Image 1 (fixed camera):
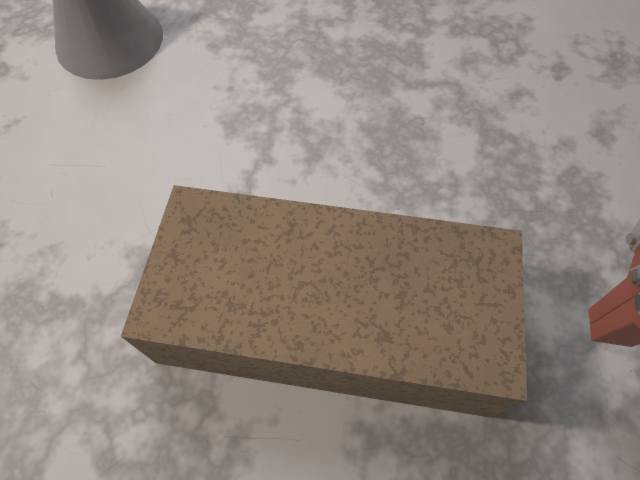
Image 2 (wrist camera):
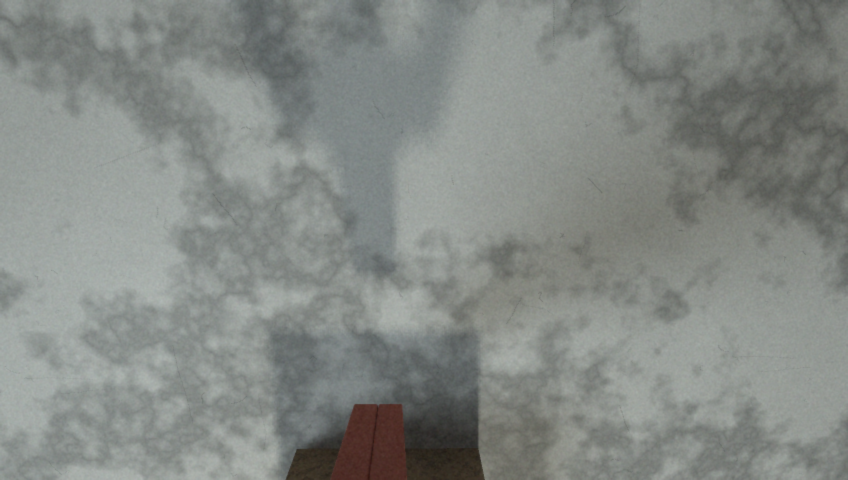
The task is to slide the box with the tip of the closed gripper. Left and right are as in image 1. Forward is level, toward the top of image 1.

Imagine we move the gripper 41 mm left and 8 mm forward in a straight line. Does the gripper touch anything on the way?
Yes.
